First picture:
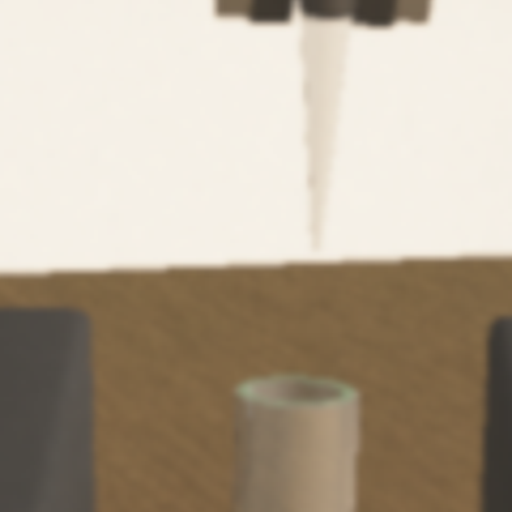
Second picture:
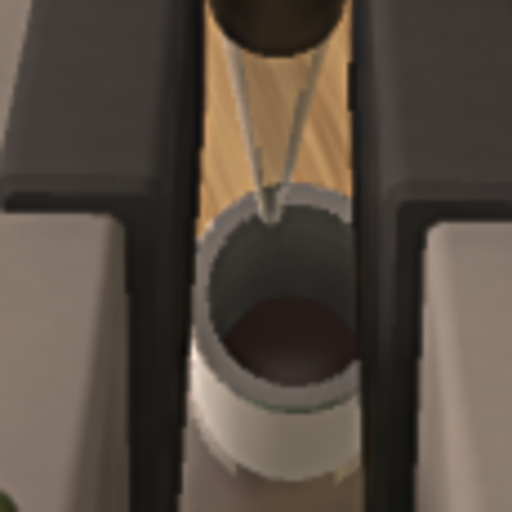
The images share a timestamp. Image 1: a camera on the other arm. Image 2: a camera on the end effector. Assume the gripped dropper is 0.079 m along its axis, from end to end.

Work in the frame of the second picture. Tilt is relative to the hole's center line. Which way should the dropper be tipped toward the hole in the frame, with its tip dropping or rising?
rising

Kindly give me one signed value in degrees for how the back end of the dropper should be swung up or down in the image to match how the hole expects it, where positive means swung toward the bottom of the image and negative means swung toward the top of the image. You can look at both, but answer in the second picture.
+6.8°

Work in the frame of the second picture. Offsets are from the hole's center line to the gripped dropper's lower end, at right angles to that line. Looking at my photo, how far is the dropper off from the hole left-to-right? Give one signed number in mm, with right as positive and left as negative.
-2.0 mm

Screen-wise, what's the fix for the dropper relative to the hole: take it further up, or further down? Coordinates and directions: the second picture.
Take it further down on the screen.

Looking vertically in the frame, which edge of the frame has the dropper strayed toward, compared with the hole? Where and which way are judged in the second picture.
The top edge
